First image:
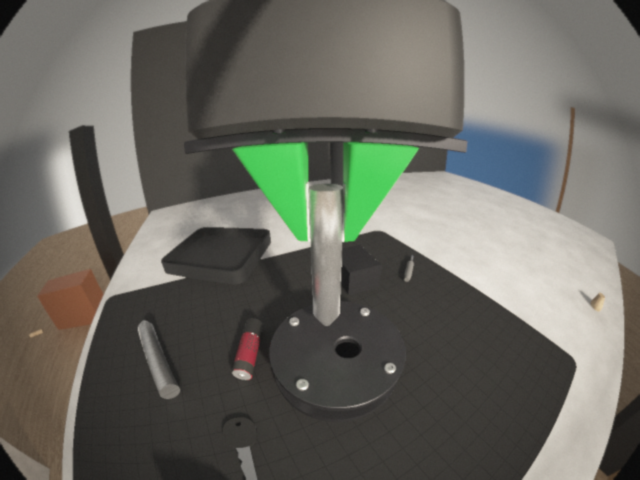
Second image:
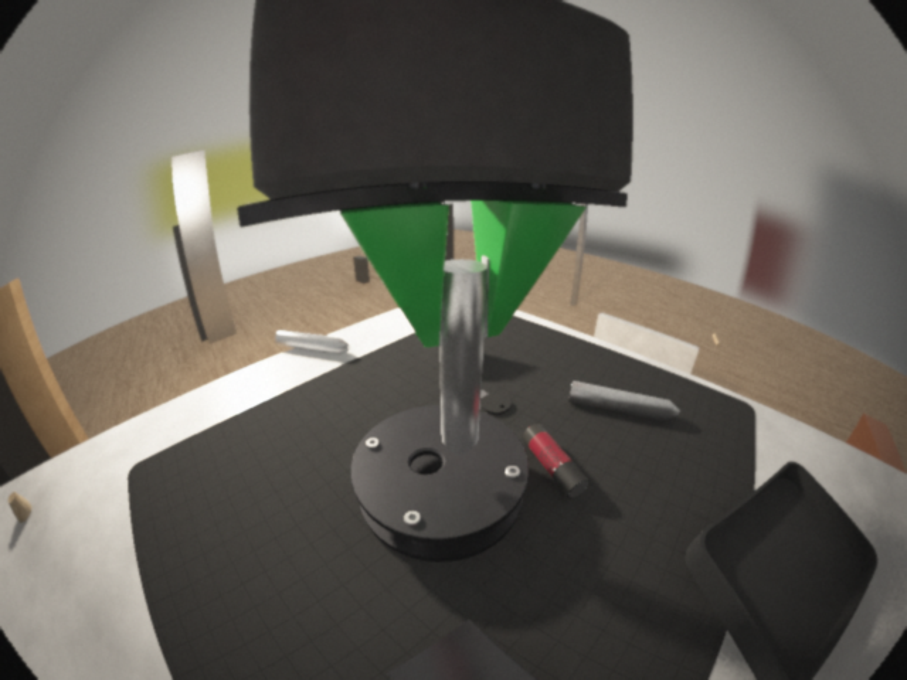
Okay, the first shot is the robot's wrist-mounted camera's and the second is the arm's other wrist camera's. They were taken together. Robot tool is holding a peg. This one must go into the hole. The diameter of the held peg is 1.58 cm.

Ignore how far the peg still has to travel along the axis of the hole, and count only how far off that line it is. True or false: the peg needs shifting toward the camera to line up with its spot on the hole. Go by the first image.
True
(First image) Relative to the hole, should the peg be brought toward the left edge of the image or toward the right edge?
It should be brought toward the right edge.
